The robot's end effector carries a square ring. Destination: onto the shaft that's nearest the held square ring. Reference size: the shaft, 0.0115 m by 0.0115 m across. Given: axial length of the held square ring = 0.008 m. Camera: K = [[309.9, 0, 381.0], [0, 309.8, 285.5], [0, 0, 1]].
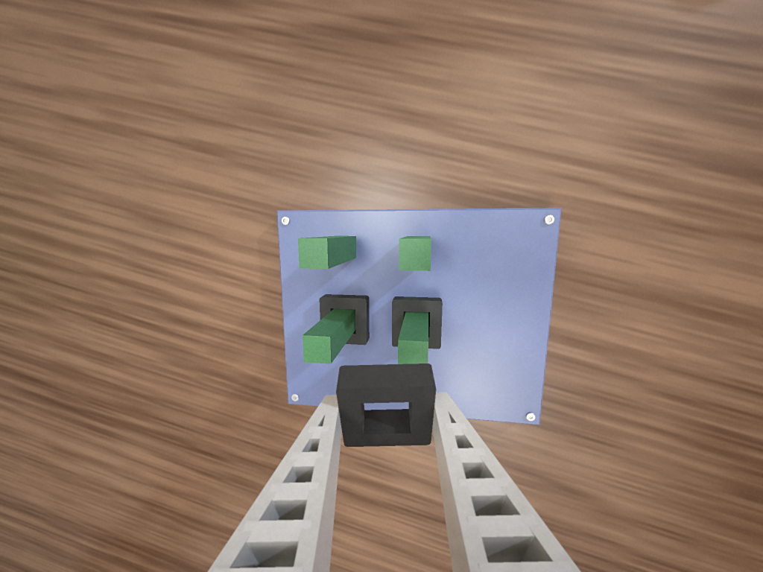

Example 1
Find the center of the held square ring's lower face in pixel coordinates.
(386, 394)
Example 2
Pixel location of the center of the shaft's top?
(412, 355)
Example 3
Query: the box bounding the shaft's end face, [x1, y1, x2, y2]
[397, 340, 428, 370]
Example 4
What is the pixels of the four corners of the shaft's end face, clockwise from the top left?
(398, 340), (428, 341), (427, 370), (397, 368)
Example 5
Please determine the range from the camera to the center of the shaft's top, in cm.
12.3 cm
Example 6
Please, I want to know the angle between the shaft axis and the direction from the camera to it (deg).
23°
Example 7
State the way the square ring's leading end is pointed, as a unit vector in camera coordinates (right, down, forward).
[-0.01, -0.52, 0.85]
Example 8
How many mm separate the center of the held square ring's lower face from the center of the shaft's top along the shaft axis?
30 mm
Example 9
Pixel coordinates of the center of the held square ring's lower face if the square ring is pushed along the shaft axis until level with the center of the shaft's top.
(396, 354)
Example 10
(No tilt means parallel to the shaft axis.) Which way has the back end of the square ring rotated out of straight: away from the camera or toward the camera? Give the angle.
Away from the camera, 20°
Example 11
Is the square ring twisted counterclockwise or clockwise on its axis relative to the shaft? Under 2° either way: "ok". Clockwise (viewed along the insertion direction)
ok
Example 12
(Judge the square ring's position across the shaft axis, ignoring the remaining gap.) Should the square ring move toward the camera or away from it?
toward
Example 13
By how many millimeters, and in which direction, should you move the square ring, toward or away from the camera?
1 mm toward the camera
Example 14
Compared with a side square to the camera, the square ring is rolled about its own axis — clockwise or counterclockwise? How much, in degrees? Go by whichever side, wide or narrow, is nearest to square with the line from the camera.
0°
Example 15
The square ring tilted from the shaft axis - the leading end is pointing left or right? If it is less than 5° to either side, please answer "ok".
left
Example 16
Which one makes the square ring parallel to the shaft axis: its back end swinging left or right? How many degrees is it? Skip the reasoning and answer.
left, 11°
